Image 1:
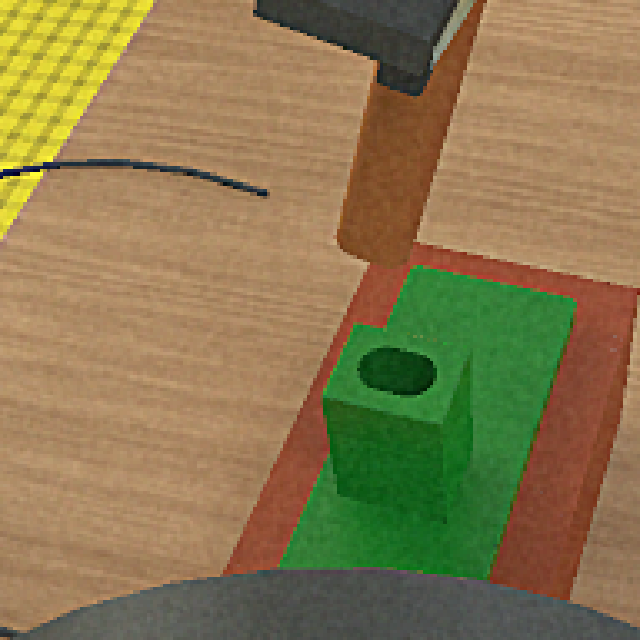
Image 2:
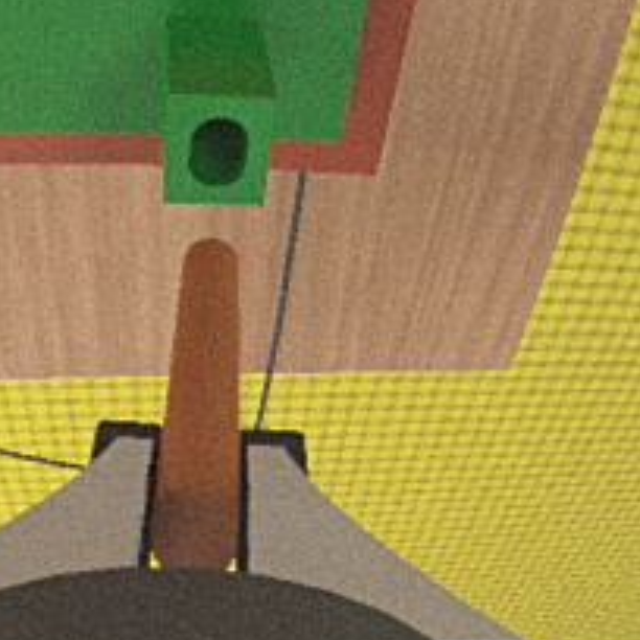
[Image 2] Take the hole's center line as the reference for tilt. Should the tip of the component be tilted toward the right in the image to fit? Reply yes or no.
no

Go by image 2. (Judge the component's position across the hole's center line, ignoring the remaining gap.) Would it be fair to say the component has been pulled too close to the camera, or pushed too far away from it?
pushed

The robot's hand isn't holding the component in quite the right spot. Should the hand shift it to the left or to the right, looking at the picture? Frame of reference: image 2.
It should shift it to the right.

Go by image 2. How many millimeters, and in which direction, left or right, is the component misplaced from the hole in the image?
4 mm, left

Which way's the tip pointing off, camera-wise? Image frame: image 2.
Away from the camera.

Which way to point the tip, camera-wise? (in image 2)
Toward the camera.

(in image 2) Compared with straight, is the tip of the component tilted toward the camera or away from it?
The tip is tilted 14° away from the camera.
